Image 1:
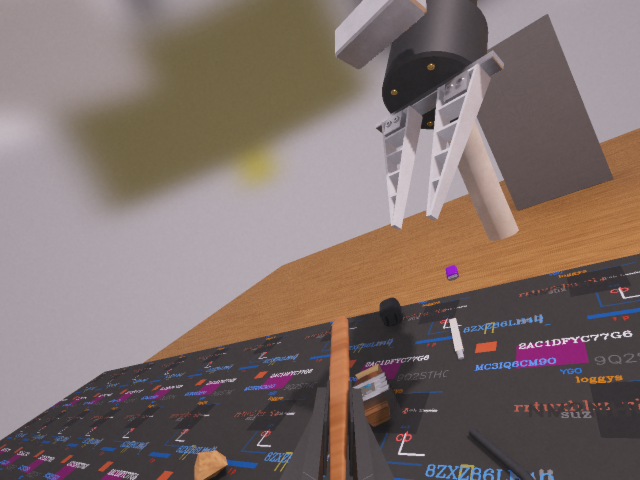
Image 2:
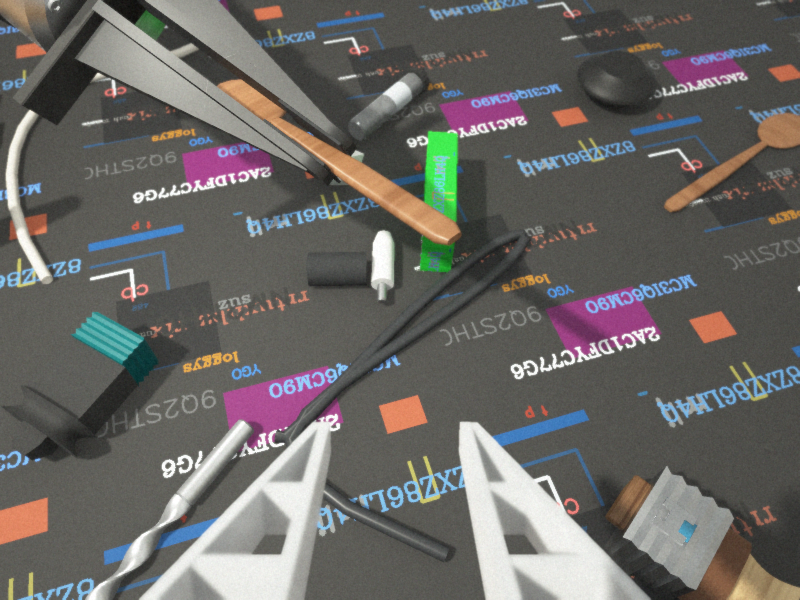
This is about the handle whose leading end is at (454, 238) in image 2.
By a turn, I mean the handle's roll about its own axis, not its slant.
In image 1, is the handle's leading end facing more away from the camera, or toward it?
Away

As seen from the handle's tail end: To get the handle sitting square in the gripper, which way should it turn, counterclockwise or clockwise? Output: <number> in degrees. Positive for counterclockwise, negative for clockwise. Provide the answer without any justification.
-27.8

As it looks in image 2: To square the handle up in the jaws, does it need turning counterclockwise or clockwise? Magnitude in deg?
Counterclockwise, 27.8°

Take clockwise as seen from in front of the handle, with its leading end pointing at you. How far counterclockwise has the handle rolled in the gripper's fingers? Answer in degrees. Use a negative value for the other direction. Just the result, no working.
-27.8
